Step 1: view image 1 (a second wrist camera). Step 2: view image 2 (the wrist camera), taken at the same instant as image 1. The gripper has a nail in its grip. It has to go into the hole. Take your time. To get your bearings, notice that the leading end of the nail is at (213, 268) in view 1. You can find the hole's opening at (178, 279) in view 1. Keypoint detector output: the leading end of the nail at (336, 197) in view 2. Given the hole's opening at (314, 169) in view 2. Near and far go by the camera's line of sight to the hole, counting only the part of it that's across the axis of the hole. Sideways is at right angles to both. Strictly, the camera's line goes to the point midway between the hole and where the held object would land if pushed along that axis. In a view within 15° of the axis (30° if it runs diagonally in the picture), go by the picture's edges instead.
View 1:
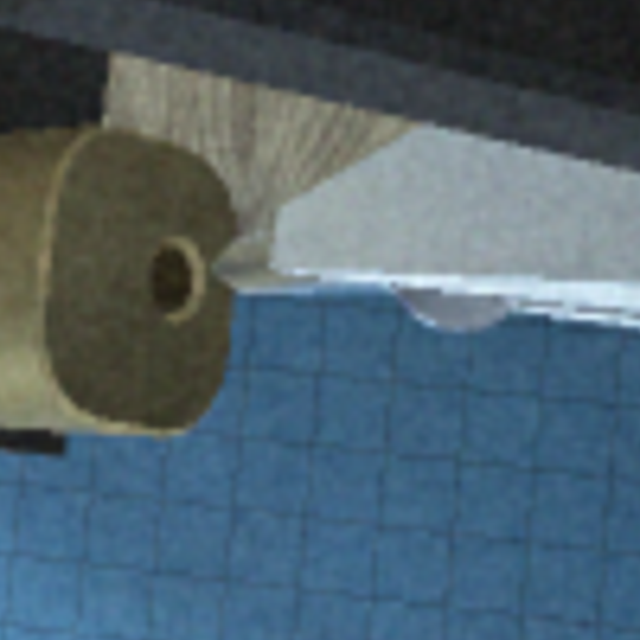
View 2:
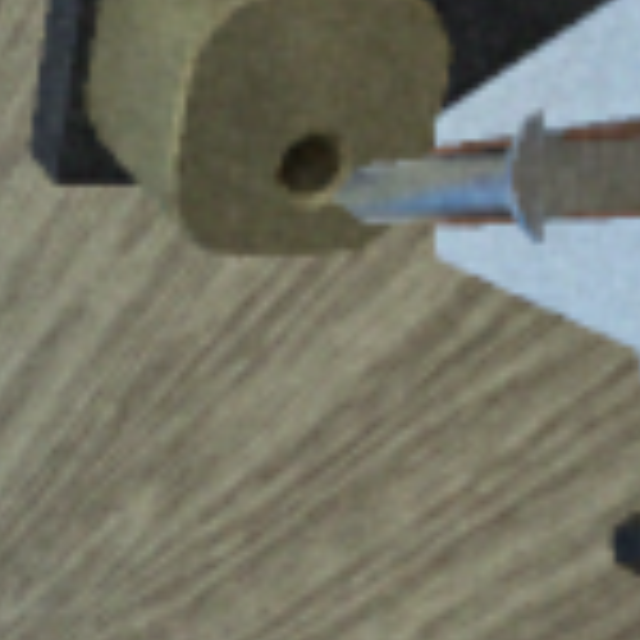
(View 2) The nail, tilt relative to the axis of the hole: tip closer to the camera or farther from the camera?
farther

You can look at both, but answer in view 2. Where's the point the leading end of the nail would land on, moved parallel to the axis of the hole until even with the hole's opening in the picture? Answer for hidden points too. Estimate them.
(323, 185)

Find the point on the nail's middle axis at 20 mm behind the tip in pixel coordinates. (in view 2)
(438, 189)

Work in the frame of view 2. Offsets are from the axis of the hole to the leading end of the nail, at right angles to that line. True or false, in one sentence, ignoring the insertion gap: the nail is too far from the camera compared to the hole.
True, it is too far from the camera.

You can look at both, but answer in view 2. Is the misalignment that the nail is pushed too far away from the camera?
Yes

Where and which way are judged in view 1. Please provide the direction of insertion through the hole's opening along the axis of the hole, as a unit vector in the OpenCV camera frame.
[-0.68, -0.01, 0.73]

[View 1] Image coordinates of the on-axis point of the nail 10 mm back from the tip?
(261, 264)

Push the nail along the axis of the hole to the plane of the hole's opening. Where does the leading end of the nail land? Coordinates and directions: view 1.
(190, 268)

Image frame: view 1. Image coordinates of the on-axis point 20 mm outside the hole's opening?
(358, 277)

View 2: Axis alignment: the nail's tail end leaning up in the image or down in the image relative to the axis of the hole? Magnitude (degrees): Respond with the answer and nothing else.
18.2° up

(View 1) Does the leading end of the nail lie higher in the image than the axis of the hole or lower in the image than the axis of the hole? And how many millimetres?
1.0 mm higher

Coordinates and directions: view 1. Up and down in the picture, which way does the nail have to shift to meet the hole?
Down
